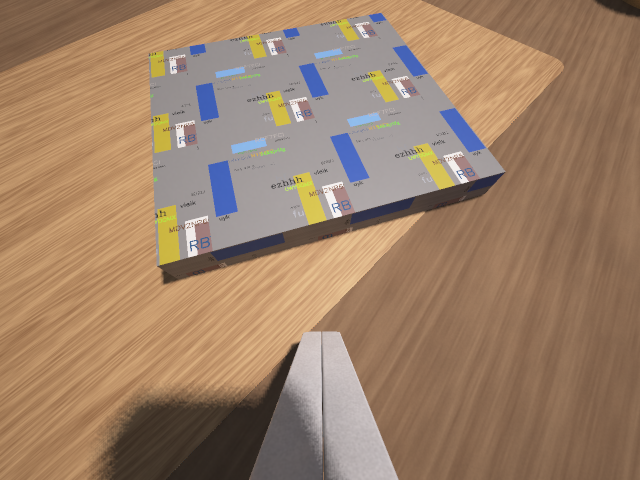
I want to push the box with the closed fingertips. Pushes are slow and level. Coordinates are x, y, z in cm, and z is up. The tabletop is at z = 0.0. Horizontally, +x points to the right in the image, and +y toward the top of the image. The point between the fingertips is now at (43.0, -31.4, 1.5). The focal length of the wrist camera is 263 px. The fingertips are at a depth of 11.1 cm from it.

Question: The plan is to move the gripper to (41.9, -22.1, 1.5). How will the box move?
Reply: It slides along with almost no turn.

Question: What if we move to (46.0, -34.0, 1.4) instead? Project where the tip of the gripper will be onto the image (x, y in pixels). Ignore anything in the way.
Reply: (400, 408)

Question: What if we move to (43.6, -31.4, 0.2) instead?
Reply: (334, 340)
